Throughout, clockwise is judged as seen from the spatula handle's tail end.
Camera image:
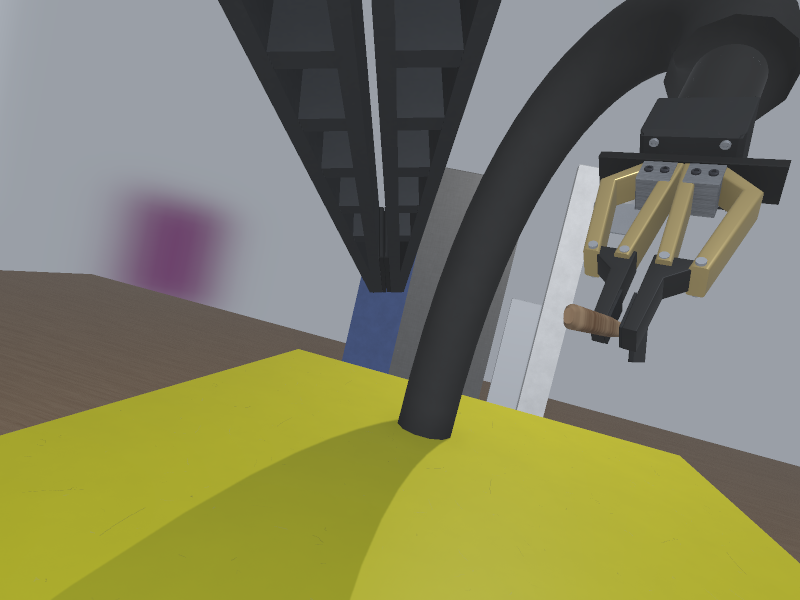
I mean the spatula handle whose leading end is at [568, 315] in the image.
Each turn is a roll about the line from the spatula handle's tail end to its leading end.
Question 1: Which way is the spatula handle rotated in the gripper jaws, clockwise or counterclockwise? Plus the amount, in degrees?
Clockwise, 9°
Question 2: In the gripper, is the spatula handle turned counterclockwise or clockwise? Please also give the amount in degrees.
Clockwise, 9°
